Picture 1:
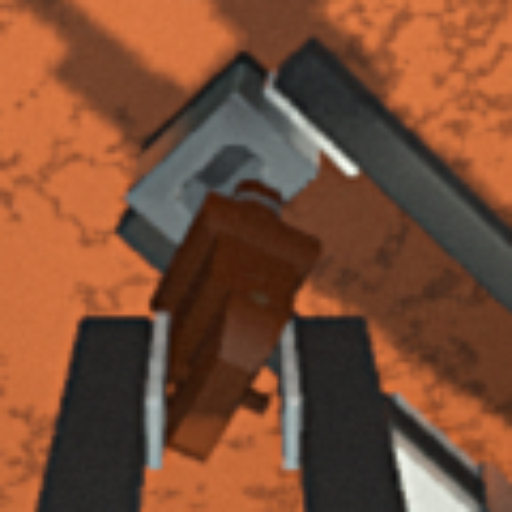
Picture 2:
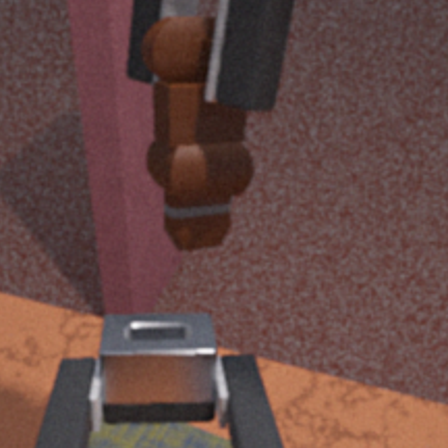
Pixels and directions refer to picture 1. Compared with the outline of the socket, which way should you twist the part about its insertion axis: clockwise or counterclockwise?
Twist it clockwise.
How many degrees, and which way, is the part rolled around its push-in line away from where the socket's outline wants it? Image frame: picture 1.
18° counterclockwise.
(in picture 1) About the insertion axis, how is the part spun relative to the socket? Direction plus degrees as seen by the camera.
CCW 18°
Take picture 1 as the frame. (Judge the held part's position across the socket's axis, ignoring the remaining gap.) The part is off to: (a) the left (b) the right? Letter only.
b
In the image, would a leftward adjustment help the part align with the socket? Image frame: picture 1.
Yes
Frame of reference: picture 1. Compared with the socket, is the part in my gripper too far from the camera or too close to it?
It's too close to the camera.
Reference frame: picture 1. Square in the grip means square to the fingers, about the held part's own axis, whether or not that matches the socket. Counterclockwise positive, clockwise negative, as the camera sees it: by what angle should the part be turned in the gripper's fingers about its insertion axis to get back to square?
25°
